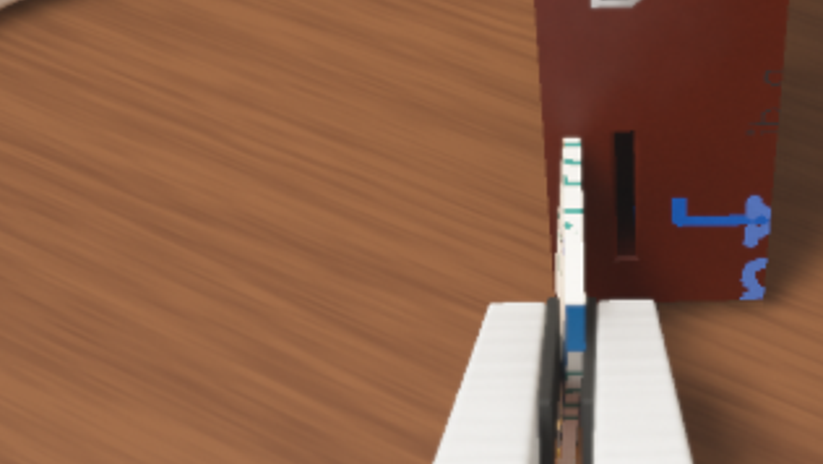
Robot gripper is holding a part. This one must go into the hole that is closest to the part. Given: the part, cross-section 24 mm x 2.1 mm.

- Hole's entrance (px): (625, 199)
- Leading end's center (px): (567, 200)
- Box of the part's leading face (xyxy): [556, 136, 580, 258]
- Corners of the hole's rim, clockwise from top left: (614, 134), (634, 133), (635, 258), (617, 258)
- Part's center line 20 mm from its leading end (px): (569, 326)
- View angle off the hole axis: 48°
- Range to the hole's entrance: 19.6 cm
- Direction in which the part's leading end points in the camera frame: [-0.05, -0.69, 0.72]
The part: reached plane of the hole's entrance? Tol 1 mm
Yes
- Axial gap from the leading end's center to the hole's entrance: 0 mm
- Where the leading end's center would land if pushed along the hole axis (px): (567, 198)
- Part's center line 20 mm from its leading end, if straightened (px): (566, 324)
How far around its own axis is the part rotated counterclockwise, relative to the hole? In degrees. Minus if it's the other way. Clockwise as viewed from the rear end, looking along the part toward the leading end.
-4
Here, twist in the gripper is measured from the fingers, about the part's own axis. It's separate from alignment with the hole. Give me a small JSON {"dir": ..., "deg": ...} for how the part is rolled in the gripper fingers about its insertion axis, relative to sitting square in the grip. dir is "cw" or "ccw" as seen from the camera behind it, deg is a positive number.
{"dir": "cw", "deg": 4}
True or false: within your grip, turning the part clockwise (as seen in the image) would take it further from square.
True
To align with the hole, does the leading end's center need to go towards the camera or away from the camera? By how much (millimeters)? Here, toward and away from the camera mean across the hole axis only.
0 mm
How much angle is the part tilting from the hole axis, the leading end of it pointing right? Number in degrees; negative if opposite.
-1
